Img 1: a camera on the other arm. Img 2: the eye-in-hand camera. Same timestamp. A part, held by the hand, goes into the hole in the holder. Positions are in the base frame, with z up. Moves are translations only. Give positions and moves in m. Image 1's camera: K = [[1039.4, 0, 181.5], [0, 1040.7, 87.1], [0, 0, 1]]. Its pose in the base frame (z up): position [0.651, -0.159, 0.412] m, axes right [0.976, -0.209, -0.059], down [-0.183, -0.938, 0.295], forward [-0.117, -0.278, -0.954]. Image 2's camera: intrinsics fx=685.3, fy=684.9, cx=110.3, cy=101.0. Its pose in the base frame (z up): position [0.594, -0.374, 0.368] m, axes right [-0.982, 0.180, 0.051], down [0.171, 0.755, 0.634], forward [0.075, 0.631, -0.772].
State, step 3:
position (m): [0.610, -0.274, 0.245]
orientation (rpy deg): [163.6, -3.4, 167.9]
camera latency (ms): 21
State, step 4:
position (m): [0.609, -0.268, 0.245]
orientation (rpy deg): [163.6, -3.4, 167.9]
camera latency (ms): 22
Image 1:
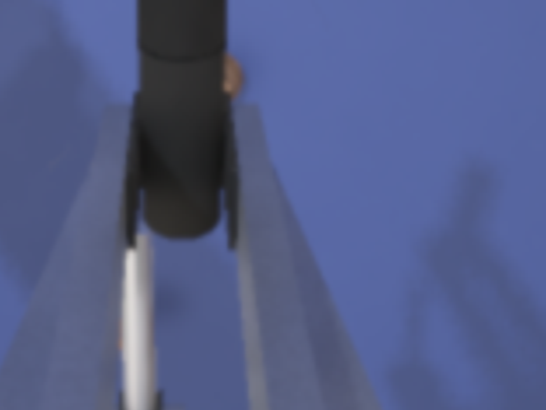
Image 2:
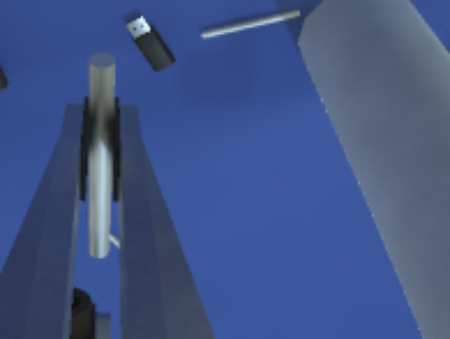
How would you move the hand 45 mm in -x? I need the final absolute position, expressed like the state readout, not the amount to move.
[0.564, -0.268, 0.245]
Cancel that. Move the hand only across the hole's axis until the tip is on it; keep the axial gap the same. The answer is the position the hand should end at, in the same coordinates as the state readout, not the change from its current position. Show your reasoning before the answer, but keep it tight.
Now at [0.609, -0.268, 0.245]
Move by [0.008, -0.004, 0.008]
x: 0.609 + 0.008 = 0.617
y: -0.268 - 0.004 = -0.272
z: 0.245 + 0.008 = 0.253
Answer: [0.617, -0.272, 0.253]
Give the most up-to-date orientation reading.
[163.6, -3.4, 167.9]
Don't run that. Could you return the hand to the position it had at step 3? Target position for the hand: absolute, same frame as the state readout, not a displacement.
[0.610, -0.274, 0.245]
